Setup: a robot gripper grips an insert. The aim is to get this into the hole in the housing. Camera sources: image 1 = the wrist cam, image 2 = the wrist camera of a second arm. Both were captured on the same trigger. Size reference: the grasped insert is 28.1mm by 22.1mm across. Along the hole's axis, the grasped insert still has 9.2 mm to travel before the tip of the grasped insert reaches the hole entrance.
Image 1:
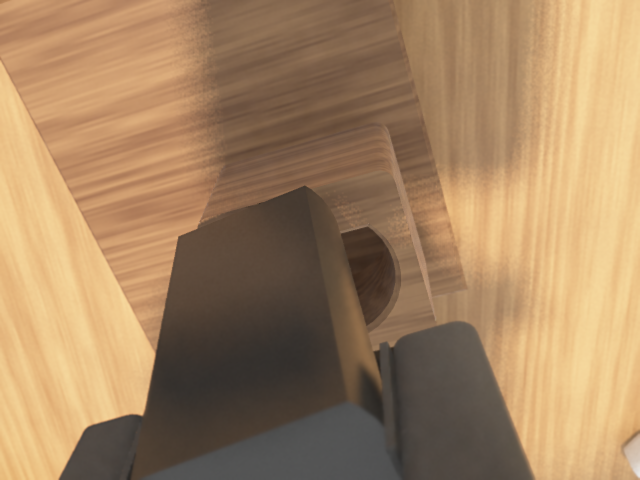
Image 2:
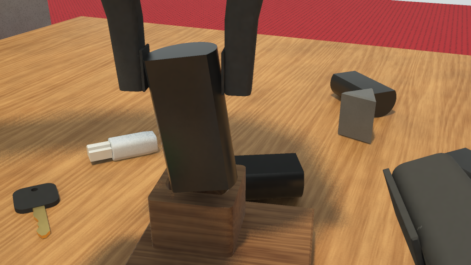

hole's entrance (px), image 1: (320, 280)
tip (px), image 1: (260, 250)
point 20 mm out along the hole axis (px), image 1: (316, 344)
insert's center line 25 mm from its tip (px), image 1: (263, 330)
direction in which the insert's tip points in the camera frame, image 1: [-0.09, -0.44, 0.89]
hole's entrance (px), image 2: (199, 181)
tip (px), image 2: (204, 181)
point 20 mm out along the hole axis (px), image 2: (197, 142)
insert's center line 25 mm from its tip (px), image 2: (194, 126)
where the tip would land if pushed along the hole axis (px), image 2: (205, 199)
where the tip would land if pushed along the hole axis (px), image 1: (266, 225)
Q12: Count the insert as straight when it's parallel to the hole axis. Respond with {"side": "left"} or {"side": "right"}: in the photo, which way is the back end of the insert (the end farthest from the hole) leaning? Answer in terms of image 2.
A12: {"side": "left"}
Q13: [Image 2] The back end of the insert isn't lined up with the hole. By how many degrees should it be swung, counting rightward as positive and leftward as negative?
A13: +8°
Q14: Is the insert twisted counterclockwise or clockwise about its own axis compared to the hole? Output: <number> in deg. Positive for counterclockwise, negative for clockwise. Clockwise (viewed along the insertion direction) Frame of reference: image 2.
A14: 4
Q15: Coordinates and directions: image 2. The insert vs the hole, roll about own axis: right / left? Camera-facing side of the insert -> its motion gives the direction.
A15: right
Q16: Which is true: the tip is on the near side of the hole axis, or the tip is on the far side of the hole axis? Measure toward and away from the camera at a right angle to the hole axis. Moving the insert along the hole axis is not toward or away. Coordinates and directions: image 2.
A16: near side
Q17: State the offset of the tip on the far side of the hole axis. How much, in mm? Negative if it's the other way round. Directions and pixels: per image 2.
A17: -15.2
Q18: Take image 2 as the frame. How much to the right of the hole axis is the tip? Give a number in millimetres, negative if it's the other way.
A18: 2.2
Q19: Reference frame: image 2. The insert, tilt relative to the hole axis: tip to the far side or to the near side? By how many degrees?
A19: 2° to the near side
